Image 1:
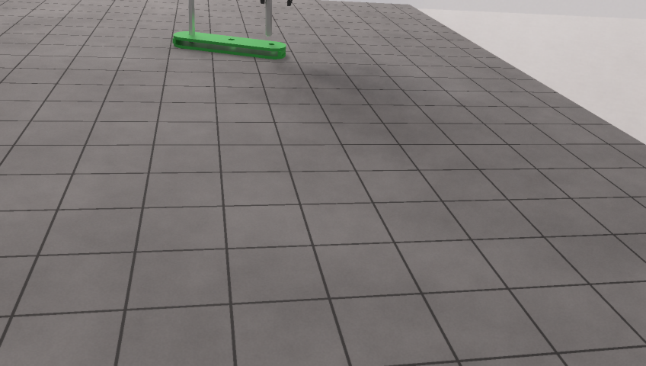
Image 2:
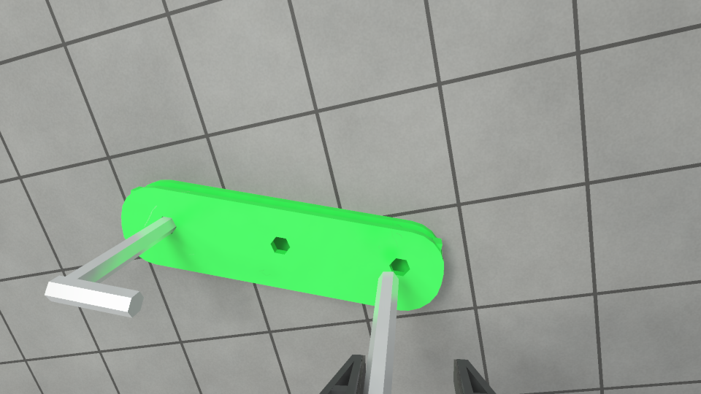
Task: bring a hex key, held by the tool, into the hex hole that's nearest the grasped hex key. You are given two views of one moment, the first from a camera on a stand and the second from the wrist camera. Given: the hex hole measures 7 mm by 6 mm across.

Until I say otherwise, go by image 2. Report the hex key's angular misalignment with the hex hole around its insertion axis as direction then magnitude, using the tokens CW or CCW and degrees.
CCW 10
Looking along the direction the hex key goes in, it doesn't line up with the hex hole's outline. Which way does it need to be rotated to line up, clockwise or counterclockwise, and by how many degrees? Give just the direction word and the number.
clockwise 10
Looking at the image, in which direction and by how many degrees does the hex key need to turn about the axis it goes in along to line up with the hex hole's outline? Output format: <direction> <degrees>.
clockwise 10
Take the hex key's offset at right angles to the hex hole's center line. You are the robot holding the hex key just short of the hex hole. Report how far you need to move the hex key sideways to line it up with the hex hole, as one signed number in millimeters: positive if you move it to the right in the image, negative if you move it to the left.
+3.2 mm
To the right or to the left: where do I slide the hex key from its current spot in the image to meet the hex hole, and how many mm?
To the right, 3.2 mm
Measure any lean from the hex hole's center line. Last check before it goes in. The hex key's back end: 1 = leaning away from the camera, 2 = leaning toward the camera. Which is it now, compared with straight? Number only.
1
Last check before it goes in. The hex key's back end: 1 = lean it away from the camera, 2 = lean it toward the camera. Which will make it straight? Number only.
2
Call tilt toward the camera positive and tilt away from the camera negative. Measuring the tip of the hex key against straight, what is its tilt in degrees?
+10°
